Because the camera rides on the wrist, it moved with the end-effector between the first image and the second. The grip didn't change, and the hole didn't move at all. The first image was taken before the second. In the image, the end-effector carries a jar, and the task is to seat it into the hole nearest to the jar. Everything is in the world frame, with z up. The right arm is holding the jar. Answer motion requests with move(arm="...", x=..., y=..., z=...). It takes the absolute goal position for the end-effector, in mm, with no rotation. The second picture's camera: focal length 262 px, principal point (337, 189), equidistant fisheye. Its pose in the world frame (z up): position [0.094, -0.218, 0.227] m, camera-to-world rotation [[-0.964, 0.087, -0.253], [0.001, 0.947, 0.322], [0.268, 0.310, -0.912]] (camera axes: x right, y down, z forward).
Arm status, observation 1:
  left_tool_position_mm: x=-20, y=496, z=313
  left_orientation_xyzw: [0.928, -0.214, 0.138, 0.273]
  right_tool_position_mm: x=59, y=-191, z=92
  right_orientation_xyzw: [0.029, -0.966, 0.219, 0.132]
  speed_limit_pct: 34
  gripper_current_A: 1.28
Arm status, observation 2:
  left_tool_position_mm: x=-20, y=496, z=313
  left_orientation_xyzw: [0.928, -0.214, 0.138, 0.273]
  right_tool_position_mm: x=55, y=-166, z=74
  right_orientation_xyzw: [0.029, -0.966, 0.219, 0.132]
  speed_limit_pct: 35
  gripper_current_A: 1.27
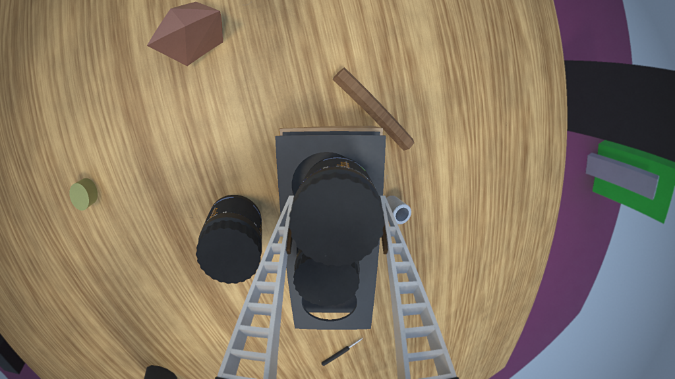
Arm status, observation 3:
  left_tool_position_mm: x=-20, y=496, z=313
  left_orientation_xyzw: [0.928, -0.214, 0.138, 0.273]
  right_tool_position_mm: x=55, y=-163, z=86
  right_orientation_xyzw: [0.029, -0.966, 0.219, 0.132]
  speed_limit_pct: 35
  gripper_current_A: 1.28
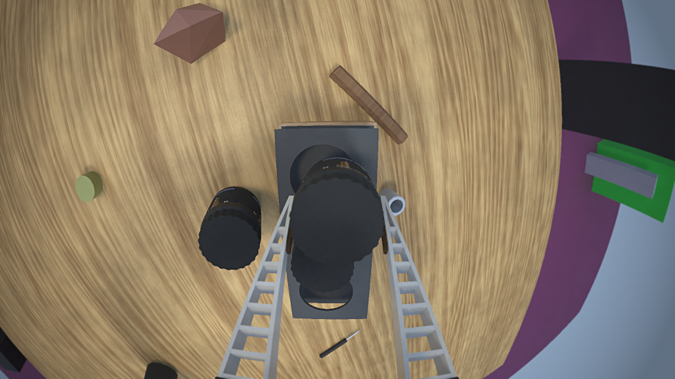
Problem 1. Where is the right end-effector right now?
x=55, y=-163, z=86
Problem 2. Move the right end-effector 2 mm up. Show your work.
Now at x=55, y=-163, z=86
Move by x=0, y=0, z=2
x: 55 + 0 = 55
y: -163 + 0 = -163
z: 86 + 2 = 88
=> move(arm="right", x=55, y=-163, z=88)
